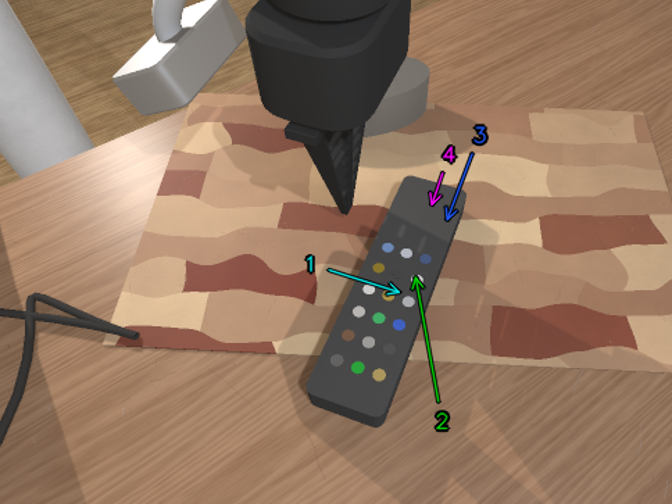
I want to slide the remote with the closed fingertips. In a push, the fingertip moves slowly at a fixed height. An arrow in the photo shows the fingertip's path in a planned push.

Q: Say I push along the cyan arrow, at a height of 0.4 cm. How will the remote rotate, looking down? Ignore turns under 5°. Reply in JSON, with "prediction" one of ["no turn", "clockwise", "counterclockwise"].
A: {"prediction": "no turn"}
